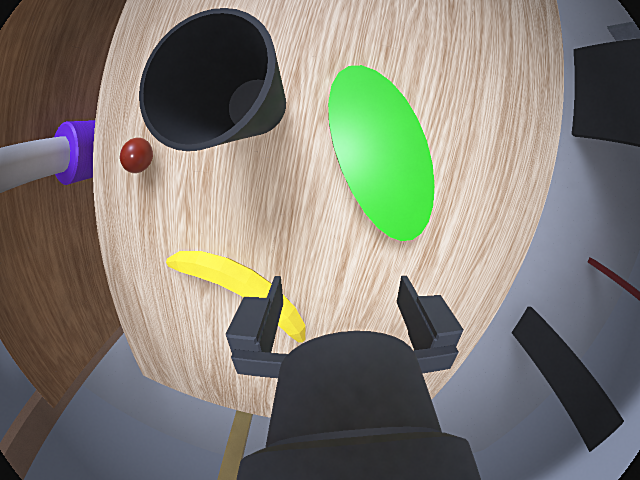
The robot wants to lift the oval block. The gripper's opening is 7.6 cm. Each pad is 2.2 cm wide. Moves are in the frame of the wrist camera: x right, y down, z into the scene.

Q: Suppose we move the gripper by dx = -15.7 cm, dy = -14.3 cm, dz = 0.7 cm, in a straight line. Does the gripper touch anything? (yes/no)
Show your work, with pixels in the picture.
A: Path of the gripper's tip: (341, 290) to (158, 115)
Height above the table: 8.6 cm to 3.1 cm
After 12.9 cm, a finger hits the cup at (226, 138).
Answer: yes

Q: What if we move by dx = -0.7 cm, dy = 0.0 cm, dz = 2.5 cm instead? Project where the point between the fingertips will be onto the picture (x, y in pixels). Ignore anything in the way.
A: (328, 283)

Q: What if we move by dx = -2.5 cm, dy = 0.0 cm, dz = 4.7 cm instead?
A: (306, 278)

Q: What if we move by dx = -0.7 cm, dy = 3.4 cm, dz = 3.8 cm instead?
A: (328, 320)

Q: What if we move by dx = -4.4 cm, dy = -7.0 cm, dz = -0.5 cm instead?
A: (271, 179)

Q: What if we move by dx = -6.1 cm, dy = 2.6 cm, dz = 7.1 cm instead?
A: (270, 300)

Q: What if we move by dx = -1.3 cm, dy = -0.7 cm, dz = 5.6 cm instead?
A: (320, 269)

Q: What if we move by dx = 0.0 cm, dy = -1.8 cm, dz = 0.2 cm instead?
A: (341, 261)

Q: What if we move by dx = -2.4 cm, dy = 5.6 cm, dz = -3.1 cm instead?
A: (303, 391)
